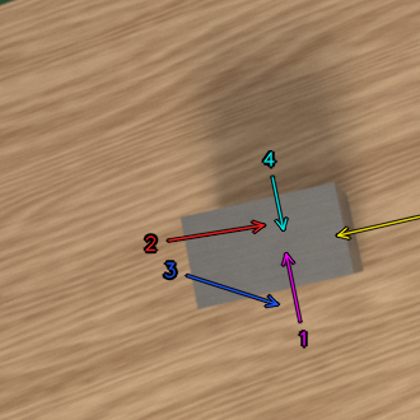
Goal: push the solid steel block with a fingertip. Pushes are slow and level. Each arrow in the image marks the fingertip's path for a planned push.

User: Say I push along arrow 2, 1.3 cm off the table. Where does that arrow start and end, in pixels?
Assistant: From (168, 240) to (263, 225)

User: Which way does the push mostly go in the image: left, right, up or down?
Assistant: right

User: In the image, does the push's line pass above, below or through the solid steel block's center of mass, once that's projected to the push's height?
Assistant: Above it

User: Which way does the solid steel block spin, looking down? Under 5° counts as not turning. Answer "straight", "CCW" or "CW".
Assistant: CW
